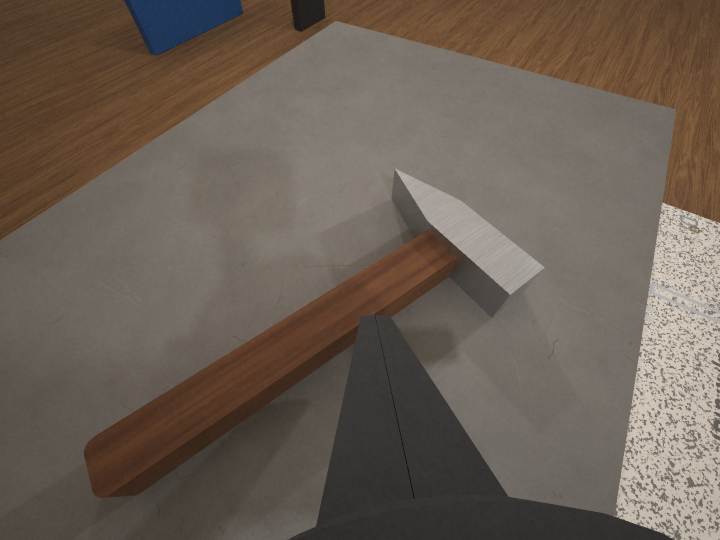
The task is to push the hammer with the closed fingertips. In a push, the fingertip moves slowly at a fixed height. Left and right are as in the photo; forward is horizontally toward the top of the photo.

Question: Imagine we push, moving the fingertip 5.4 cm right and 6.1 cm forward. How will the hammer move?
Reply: It slides along with almost no turn.
